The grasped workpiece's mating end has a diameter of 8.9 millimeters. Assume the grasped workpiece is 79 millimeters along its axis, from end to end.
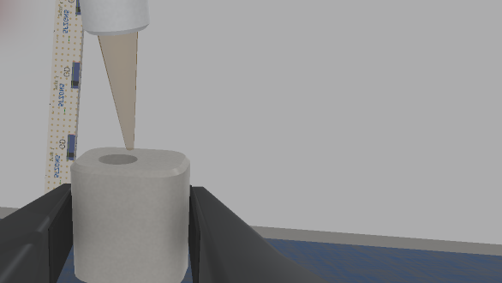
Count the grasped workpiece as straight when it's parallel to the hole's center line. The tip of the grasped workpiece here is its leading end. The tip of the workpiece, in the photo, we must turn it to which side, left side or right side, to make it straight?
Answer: left
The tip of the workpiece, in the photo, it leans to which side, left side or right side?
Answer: right
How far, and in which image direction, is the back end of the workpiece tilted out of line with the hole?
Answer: 5° to the left
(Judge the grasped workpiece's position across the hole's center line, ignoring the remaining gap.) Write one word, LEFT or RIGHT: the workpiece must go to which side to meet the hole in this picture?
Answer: LEFT
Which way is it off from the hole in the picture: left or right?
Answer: Right
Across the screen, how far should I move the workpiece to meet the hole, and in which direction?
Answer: 3 mm to the left
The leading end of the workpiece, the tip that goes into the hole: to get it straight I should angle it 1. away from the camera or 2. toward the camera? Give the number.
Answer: 2
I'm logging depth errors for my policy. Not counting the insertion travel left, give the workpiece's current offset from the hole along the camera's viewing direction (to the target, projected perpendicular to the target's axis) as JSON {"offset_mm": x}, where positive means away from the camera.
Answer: {"offset_mm": -2}
